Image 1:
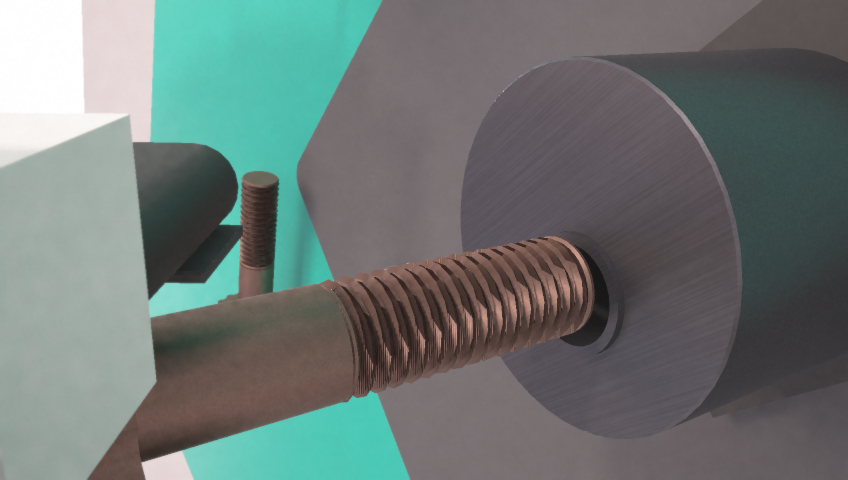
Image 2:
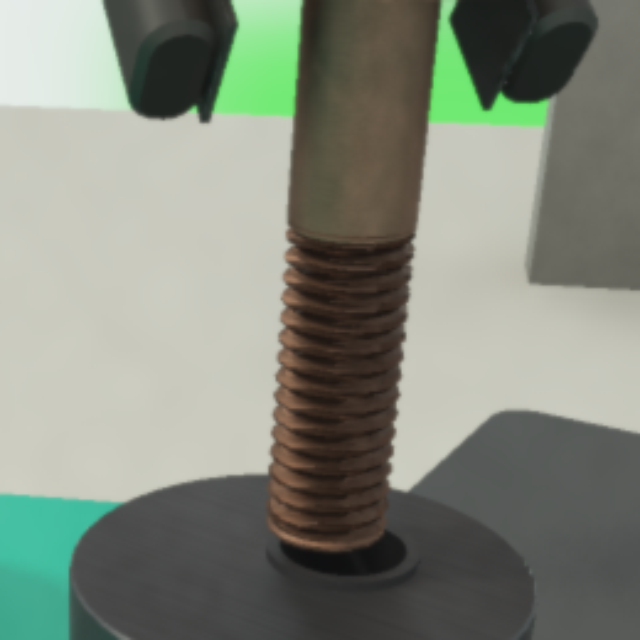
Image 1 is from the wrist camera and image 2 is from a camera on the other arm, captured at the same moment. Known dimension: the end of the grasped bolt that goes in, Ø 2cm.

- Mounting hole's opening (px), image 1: (570, 294)
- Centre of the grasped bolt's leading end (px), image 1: (560, 284)
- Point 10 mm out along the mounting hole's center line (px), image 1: (532, 304)
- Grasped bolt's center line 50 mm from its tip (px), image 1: (330, 342)
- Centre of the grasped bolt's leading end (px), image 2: (324, 527)
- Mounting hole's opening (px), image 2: (342, 546)
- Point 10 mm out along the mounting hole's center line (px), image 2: (348, 491)
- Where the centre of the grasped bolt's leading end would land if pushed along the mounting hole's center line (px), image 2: (323, 547)
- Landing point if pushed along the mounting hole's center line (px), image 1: (573, 280)

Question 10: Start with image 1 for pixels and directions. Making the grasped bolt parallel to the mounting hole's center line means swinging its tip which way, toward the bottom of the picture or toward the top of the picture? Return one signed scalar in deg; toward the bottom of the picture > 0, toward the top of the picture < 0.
0

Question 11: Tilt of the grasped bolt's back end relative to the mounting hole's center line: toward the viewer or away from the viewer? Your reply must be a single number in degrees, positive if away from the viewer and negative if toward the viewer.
0

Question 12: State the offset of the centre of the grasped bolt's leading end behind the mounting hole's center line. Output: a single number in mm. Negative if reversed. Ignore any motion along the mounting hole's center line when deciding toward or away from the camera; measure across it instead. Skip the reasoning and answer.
-2.1

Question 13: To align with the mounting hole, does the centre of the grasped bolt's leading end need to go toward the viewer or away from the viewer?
Away
